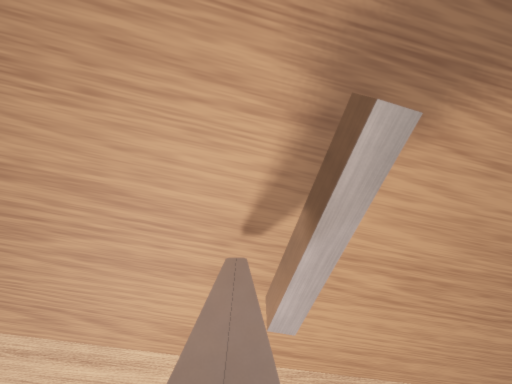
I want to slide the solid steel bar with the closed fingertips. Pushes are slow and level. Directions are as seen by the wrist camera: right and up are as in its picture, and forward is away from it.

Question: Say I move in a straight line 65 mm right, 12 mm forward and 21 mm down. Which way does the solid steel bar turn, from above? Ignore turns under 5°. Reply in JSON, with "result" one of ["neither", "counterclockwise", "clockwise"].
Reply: {"result": "counterclockwise"}

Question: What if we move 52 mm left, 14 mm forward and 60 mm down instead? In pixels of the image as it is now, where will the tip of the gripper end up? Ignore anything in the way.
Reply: (165, 338)
